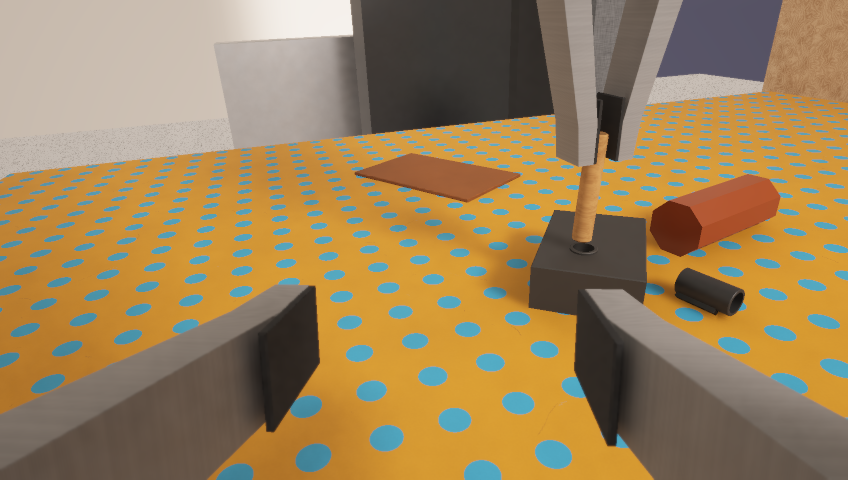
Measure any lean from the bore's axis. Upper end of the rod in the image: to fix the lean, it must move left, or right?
left
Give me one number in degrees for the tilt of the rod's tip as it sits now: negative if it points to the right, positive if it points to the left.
+2.7°
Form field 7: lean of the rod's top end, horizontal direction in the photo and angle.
Right, 2.7°
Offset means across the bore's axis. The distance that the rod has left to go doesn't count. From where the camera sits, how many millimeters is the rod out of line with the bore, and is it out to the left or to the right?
1.6 mm, to the left
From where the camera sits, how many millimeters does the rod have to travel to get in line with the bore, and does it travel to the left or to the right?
1.6 mm, to the right
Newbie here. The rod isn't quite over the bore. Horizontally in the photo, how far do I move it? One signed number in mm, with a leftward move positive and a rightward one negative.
-1.6 mm
